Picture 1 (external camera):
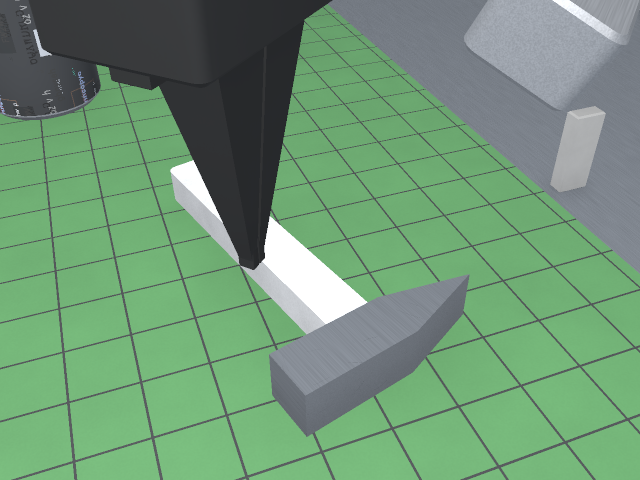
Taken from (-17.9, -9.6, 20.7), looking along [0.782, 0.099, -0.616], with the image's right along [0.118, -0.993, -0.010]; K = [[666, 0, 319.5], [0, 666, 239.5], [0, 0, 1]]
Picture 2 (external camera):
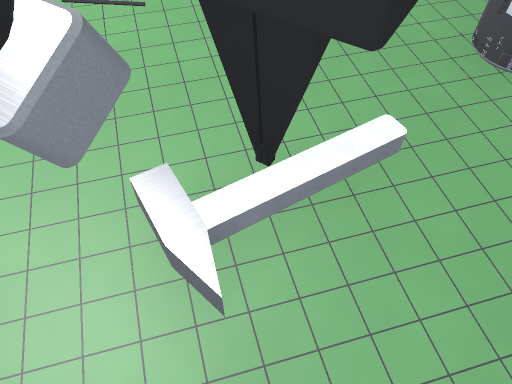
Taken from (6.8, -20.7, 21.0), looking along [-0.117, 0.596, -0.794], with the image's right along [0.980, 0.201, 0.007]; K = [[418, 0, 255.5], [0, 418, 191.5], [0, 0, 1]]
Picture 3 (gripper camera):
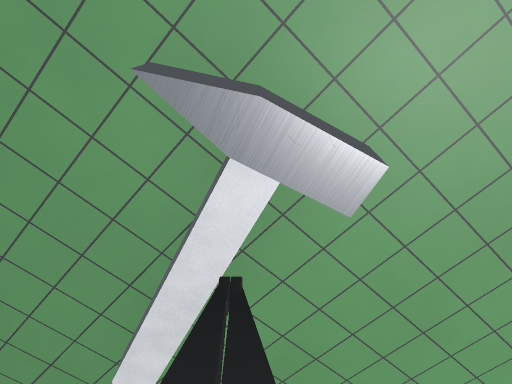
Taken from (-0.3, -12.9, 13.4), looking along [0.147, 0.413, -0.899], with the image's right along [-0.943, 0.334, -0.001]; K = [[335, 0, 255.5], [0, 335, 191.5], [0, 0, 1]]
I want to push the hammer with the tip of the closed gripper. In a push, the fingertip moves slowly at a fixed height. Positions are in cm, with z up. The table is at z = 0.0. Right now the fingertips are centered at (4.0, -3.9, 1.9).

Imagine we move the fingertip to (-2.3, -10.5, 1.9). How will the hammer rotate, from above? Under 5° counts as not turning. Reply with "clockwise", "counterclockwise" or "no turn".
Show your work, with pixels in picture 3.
The push goes from (231, 282) to (335, 86).
In picture 3, it goes mostly up.
The center of mass is at (268, 156). Projected to the push's height, it's at (269, 163).
The push's line passes right of the center of mass.
Pushing up, right of the center of mass, turns it counterclockwise.
Answer: counterclockwise

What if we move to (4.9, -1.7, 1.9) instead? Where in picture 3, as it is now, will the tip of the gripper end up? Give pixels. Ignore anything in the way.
(230, 321)
